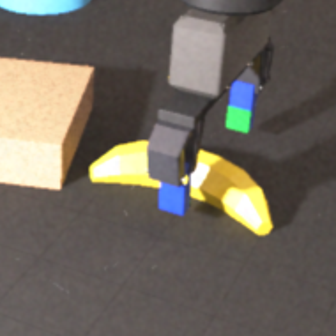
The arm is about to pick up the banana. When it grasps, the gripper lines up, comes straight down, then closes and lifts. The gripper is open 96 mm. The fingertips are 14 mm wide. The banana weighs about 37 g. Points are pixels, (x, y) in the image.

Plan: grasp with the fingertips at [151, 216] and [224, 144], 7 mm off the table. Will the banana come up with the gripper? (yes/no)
yes
